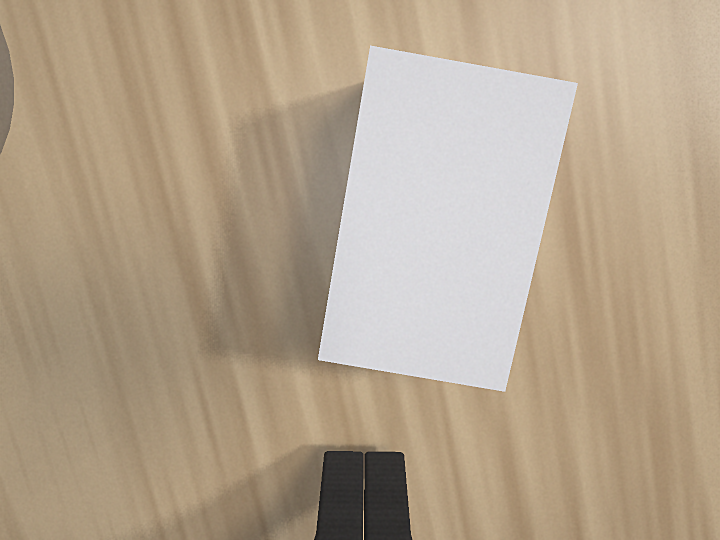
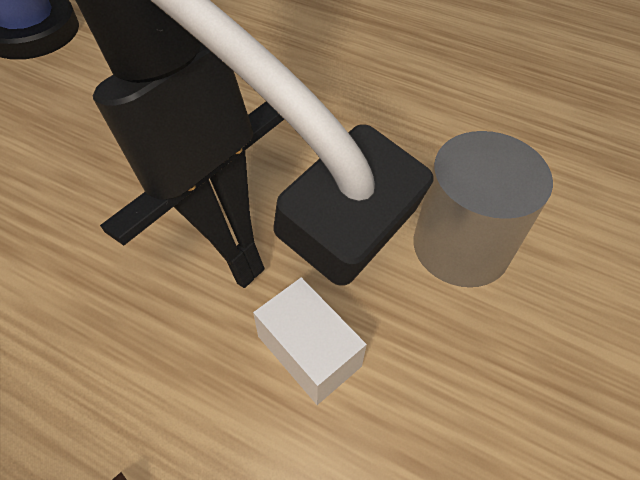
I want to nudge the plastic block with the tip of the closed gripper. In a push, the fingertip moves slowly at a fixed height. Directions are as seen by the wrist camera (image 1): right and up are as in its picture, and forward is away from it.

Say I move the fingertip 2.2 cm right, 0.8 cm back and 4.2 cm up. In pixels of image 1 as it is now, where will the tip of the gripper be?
(454, 299)

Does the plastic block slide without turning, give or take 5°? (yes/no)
no

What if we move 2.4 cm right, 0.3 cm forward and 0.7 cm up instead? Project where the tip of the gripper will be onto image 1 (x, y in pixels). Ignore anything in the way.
(455, 431)

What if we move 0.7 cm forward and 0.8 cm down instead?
(363, 482)
